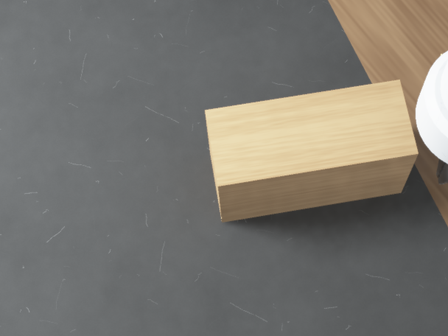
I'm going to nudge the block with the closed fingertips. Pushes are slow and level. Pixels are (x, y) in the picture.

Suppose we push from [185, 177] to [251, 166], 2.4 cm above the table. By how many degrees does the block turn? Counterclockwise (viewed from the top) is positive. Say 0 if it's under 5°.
0
